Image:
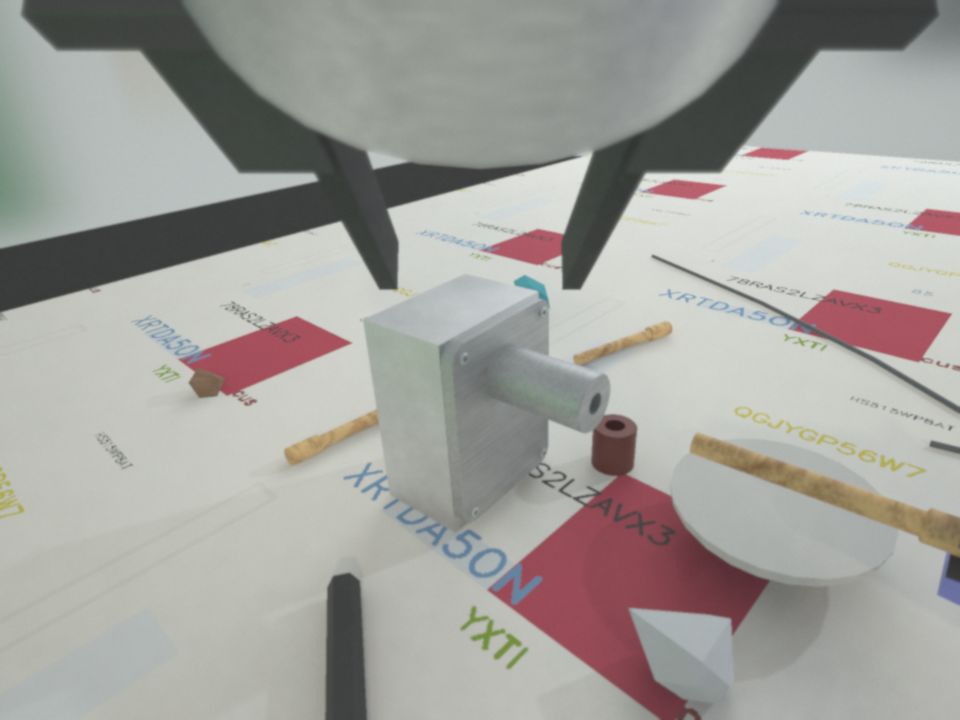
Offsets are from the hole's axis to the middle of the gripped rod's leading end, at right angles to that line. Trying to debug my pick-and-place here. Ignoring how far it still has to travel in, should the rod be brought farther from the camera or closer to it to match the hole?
Farther

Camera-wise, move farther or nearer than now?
Farther

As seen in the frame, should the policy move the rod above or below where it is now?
Above
